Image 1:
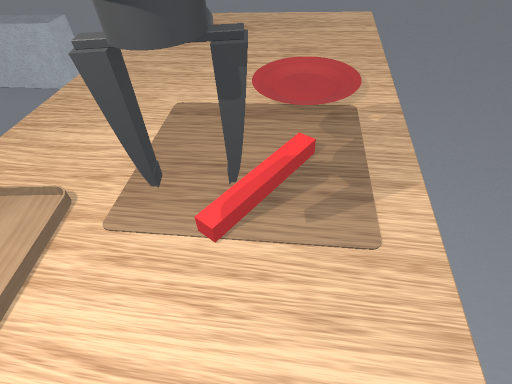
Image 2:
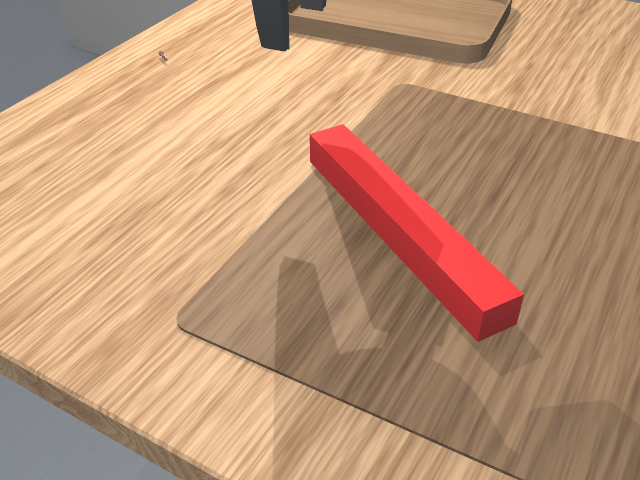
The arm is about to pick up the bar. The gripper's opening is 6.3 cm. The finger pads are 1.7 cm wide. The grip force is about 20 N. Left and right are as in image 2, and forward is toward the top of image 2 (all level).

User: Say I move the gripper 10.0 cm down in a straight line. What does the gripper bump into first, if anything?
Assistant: Nothing
